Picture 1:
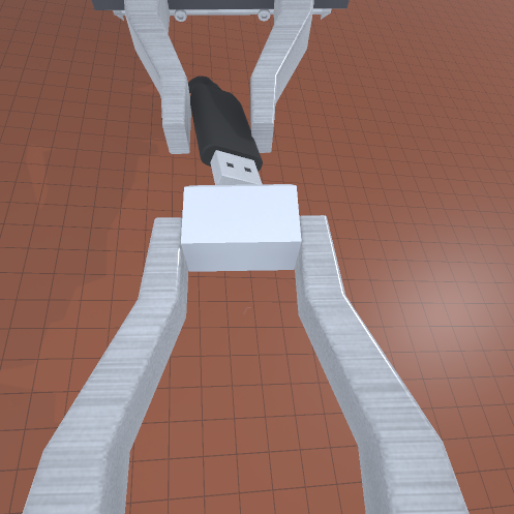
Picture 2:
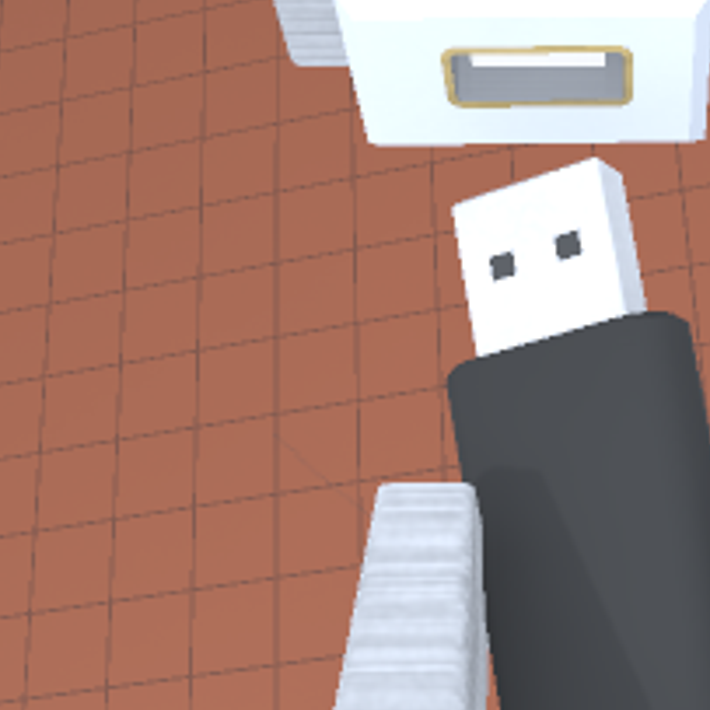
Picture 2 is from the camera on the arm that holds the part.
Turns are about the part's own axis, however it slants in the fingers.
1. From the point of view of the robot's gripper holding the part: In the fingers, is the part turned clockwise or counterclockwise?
Counterclockwise
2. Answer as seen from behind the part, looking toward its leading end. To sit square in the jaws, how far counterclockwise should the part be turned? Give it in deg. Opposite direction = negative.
-24
